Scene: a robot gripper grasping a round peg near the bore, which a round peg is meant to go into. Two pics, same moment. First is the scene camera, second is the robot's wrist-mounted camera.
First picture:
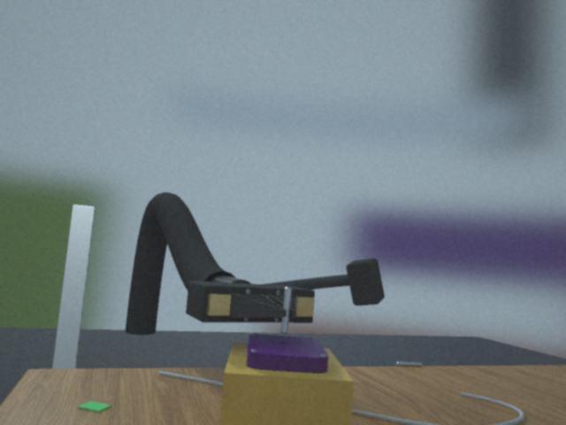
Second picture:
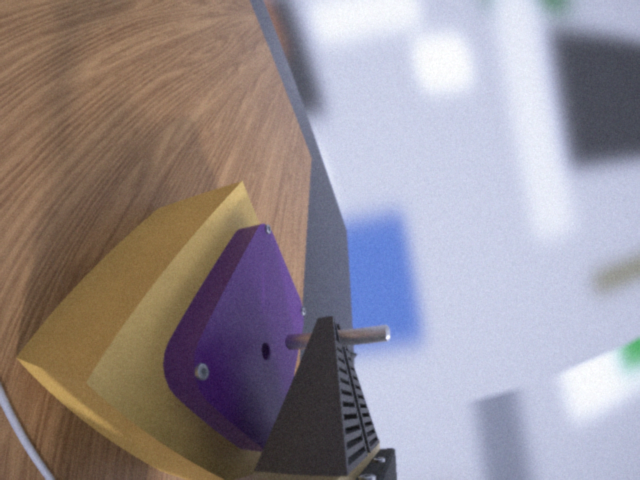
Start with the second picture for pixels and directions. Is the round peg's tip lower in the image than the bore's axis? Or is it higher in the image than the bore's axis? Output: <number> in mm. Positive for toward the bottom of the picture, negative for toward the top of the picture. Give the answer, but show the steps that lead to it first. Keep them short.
Tip at (287, 342), bore at (266, 351)
Gap along the axis ≈ 9.0 mm
Pushed straight in, it lands at (267, 343)
Its miss has a component of 7.8 px toward the top of the picture
Scale that way ≈ 2.36 px/mm
Offset = 7.8 / 2.36 = 3.3 mm
So: -3.3

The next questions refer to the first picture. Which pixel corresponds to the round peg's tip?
(284, 333)

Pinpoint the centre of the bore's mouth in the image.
(282, 342)

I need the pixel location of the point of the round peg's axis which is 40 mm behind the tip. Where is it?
(288, 288)

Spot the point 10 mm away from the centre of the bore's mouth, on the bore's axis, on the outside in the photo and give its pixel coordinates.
(283, 331)

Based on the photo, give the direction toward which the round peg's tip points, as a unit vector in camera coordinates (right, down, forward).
[-0.10, 0.98, -0.16]

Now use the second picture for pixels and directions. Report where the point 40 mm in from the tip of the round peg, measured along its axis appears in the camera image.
(386, 333)

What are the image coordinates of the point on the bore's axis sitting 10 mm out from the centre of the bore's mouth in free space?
(288, 350)

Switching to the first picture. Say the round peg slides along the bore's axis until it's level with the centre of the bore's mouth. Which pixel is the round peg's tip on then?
(283, 343)
